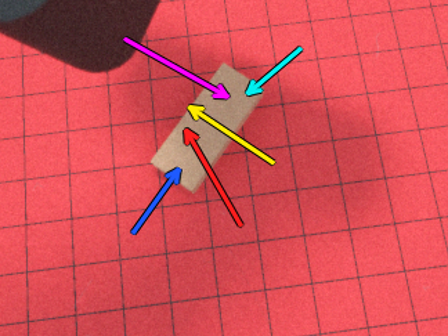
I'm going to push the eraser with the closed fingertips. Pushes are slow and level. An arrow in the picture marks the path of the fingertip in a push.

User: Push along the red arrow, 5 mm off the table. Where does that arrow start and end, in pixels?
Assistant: From [240, 224] to [186, 130]

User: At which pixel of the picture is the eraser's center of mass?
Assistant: [208, 127]

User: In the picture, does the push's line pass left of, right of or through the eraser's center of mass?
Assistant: Left of it

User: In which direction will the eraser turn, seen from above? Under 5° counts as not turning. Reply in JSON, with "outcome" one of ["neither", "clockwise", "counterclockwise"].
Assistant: {"outcome": "clockwise"}
